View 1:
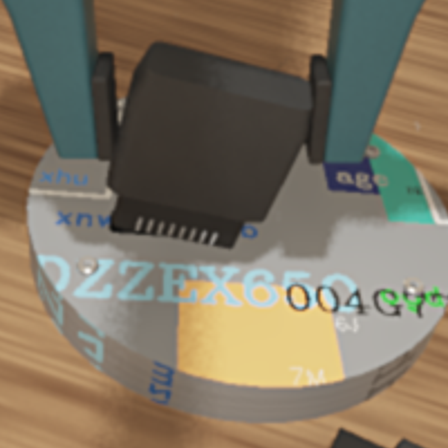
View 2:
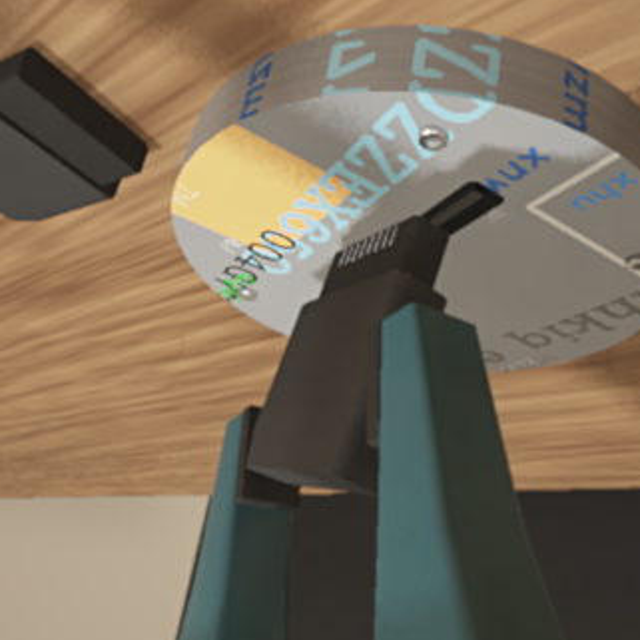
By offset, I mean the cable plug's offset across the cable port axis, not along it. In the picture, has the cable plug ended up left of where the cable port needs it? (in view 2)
Yes
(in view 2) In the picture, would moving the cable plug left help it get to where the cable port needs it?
No
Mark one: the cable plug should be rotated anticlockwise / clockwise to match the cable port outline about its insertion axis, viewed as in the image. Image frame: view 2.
anticlockwise
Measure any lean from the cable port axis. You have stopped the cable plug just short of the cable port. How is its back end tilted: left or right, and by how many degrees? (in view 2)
Left, 10°
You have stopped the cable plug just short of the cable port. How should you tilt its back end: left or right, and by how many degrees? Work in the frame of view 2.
Right, 10°
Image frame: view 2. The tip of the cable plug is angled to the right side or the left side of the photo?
It is angled to the right side.
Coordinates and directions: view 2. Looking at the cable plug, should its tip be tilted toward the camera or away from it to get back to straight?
away
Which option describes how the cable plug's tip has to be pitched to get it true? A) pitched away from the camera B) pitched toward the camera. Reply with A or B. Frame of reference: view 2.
A
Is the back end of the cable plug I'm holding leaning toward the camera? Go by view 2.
No.
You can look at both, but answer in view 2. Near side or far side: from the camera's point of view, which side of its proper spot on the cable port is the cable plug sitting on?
Near side
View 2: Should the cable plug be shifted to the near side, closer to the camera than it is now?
No
